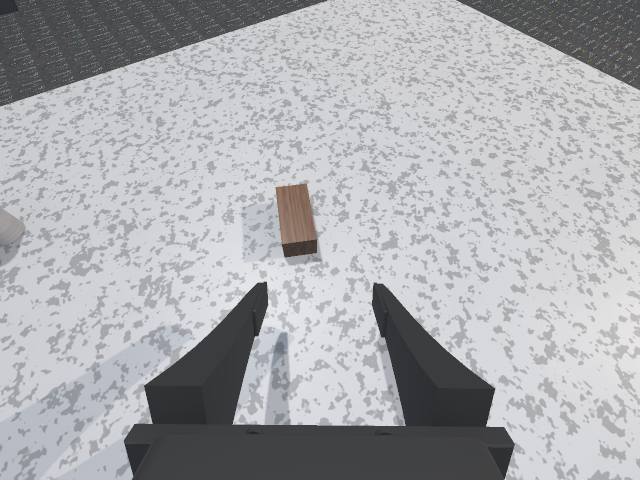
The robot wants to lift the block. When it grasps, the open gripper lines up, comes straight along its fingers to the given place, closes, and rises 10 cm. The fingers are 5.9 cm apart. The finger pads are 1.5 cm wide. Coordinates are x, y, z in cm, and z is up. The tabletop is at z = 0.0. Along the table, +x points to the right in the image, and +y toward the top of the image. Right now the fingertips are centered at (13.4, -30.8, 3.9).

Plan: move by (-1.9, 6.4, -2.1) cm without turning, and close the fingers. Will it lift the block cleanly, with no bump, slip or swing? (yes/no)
yes
